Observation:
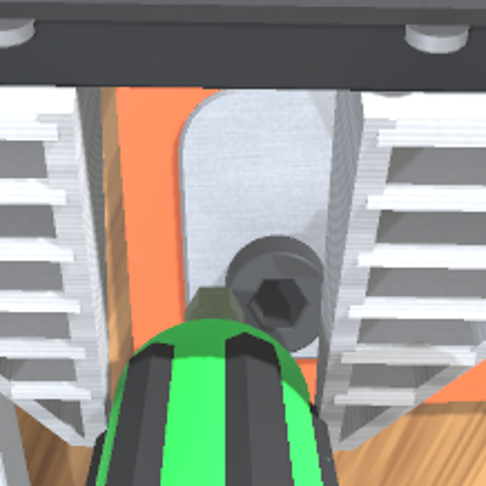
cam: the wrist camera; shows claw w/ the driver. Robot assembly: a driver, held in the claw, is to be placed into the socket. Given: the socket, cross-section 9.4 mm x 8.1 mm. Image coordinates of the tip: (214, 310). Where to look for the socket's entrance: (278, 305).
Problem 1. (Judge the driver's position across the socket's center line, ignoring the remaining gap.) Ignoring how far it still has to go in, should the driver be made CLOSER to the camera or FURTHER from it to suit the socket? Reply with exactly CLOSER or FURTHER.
FURTHER
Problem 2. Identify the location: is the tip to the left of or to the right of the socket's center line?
left
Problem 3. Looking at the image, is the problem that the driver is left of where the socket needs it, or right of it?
It's left of it.
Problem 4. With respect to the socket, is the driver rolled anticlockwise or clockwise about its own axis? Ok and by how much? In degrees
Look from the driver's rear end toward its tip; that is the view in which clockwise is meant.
clockwise, 3°
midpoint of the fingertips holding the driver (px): (211, 434)
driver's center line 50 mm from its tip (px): (211, 449)
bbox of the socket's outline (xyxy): [251, 281, 304, 329]
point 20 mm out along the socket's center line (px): (282, 345)
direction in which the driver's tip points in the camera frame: [0.02, -0.44, 0.90]
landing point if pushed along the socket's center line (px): (215, 263)
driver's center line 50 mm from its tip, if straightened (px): (210, 449)
